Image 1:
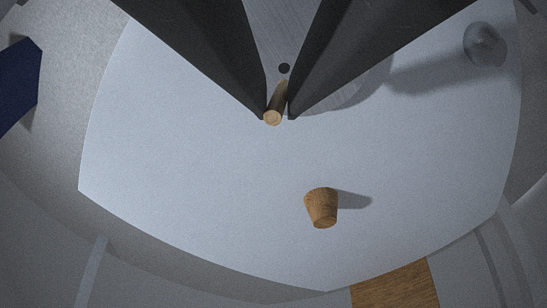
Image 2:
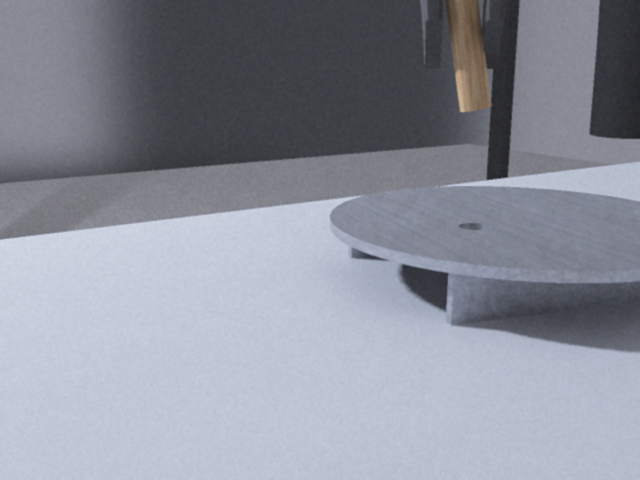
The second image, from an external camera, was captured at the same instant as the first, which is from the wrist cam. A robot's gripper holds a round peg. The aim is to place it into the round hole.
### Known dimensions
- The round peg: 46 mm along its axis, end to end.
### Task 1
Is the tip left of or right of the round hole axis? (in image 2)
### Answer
left

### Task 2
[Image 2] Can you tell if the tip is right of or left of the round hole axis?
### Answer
left

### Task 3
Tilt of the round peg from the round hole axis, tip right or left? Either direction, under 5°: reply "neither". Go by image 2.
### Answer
right

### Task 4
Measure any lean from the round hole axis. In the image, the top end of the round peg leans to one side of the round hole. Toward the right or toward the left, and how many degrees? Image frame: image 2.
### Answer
Toward the left, 11°

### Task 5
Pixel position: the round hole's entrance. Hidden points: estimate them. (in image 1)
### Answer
(284,68)

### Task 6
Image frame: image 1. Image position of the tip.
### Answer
(284,85)

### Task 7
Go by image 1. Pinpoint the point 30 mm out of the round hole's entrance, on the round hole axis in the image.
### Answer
(286,80)

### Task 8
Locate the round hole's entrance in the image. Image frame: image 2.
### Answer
(474,226)

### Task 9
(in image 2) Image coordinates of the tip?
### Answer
(475,109)

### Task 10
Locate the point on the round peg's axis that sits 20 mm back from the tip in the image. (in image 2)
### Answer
(467,46)

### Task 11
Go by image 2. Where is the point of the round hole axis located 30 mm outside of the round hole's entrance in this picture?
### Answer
(479,137)

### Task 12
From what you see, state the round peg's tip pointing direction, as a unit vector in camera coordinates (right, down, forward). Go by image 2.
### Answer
[0.18, 0.96, 0.20]

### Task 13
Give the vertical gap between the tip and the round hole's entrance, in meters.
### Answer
0.0392

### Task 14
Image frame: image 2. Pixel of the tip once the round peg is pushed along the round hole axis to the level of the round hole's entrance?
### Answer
(469,226)

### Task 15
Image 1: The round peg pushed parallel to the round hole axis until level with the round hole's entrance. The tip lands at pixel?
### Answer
(282,68)
